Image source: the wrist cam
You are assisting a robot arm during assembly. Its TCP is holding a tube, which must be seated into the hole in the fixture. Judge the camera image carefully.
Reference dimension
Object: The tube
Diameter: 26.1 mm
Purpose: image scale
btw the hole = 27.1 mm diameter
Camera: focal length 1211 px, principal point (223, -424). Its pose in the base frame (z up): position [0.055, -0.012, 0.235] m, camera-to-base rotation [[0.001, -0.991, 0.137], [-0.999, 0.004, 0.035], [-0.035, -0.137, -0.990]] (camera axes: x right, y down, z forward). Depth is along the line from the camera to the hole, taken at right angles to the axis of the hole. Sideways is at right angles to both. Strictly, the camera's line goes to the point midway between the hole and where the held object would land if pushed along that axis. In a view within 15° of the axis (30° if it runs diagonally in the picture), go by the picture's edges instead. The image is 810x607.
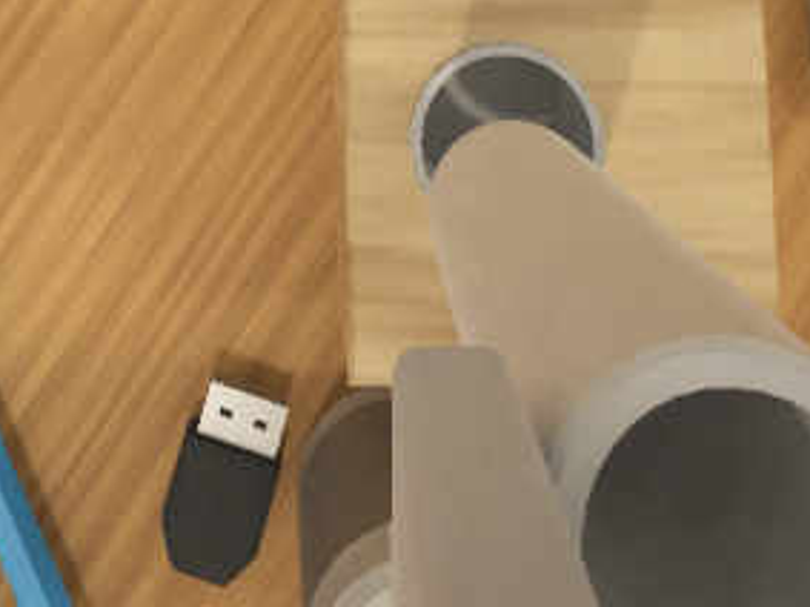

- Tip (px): (517, 217)
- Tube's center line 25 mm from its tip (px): (544, 259)
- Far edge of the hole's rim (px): (552, 224)
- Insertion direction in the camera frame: [0.04, 0.14, 0.99]
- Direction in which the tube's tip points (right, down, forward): [0.10, 0.29, 0.95]
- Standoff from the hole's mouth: 14.2 mm
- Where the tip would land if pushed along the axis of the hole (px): (499, 182)
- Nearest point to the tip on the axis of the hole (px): (526, 176)

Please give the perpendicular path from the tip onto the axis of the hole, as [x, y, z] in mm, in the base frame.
[5.7, -1.5, 0.0]

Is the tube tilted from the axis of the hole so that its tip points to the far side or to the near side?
Far side

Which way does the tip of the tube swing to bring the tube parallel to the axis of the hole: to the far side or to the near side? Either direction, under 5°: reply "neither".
Near side

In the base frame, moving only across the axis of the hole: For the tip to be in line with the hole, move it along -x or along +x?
+x

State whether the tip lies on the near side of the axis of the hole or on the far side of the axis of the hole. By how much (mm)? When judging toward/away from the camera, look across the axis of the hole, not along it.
4.2 mm to the far side

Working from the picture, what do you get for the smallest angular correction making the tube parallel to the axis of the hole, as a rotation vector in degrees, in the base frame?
[4, -9, 0]

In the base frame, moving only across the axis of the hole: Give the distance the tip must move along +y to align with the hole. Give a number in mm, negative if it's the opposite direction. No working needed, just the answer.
-1.5
